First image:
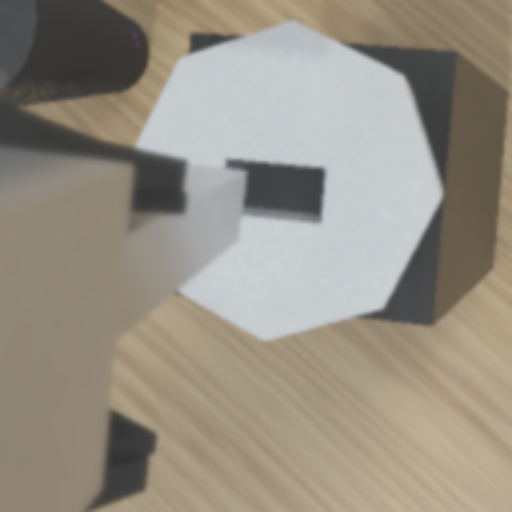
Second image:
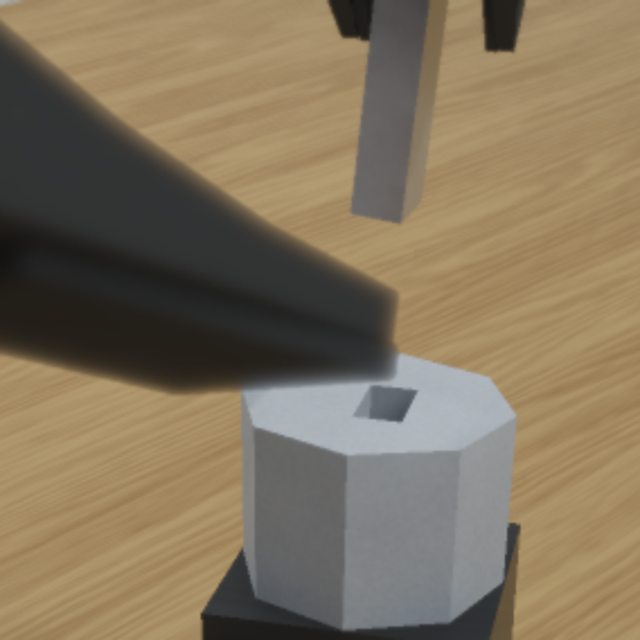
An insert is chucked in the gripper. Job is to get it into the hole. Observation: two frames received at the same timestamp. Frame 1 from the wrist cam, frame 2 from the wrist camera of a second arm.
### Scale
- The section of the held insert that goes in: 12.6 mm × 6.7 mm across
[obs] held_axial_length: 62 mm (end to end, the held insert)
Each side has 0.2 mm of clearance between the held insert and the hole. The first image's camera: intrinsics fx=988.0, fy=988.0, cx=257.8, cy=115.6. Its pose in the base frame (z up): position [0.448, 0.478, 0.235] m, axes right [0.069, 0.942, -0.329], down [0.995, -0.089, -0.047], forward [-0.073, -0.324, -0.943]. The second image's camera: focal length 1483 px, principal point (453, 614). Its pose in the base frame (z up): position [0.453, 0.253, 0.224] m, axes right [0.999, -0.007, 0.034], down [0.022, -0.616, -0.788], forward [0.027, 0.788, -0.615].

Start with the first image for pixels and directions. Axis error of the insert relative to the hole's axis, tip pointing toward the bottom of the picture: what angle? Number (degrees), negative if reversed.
-5
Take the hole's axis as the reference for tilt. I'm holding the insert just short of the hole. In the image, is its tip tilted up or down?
Up
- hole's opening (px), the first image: (273, 190)
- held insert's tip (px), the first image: (180, 197)
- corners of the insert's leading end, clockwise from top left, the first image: (122, 154), (246, 171), (239, 240), (115, 221)
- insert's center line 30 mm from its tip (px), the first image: (60, 255)
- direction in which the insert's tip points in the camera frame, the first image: [0.19, -0.05, 0.98]
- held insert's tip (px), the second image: (386, 207)
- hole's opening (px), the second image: (386, 403)
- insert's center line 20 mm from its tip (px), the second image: (406, 48)
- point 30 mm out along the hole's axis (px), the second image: (393, 192)
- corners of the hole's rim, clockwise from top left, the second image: (370, 384), (418, 389), (402, 422), (352, 416)
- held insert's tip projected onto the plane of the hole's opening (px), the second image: (379, 413)
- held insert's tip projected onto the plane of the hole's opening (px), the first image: (240, 186)
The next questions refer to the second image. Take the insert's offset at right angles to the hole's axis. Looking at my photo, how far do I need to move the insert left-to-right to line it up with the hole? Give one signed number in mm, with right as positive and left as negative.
+0.9 mm
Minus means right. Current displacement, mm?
0.9 mm
